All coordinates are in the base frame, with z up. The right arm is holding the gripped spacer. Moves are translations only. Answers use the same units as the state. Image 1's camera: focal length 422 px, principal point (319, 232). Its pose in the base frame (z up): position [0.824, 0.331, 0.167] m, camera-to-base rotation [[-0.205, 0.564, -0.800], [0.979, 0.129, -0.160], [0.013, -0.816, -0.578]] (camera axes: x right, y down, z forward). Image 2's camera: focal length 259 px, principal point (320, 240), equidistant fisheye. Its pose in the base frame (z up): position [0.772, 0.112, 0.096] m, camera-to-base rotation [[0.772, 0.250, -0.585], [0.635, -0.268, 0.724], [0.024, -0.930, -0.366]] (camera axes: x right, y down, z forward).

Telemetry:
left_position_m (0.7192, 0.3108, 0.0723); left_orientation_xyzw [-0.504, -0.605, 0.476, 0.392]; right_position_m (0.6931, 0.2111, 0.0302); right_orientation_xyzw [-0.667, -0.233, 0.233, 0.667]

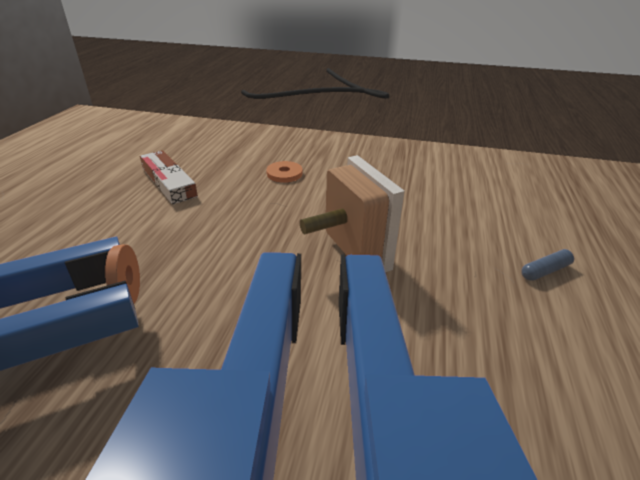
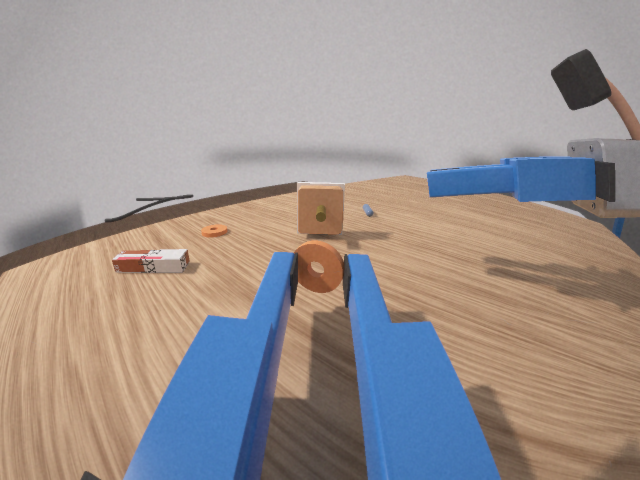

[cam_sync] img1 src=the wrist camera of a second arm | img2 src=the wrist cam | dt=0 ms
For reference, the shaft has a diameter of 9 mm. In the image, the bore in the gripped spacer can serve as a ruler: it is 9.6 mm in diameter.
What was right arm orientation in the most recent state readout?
[-0.667, -0.233, 0.233, 0.667]

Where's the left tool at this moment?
(0.7192, 0.3108, 0.0723)
